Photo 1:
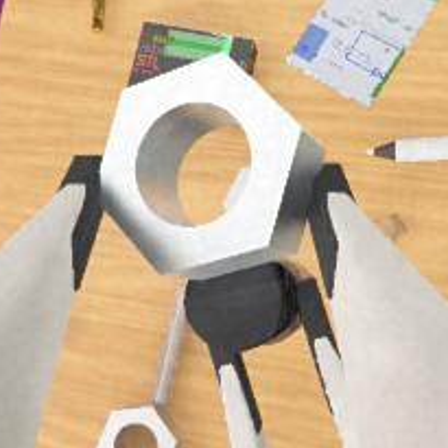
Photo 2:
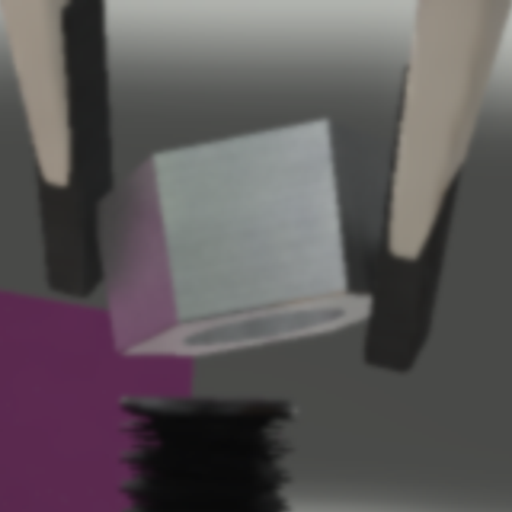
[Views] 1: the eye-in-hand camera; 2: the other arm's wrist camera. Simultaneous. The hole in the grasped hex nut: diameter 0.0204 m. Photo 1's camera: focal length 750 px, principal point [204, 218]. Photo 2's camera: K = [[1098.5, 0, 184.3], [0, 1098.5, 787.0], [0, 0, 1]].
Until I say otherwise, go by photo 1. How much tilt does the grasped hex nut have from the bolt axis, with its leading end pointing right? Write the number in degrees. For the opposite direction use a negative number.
11.6
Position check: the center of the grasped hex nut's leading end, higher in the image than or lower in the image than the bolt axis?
Higher
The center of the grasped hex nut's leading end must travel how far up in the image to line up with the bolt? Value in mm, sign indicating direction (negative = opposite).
-21.5
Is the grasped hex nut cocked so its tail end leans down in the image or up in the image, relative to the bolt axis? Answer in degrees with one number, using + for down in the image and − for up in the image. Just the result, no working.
-2.0
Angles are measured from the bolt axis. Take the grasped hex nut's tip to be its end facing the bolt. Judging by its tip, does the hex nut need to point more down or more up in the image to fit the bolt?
up
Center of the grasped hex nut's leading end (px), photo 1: [229, 181]
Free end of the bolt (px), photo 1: [233, 300]
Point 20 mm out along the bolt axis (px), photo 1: [214, 302]
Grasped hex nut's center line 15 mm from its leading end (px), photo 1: [196, 166]
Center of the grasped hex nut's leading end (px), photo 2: [263, 327]
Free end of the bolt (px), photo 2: [207, 398]
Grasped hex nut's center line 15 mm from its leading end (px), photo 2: [245, 195]
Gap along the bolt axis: 8.0 mm
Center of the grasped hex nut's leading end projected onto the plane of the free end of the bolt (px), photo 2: [260, 397]
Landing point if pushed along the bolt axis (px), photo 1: [235, 187]
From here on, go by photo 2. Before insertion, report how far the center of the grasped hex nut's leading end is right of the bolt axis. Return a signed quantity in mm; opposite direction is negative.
6.1
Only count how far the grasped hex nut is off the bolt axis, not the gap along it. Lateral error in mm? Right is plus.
6.1 mm
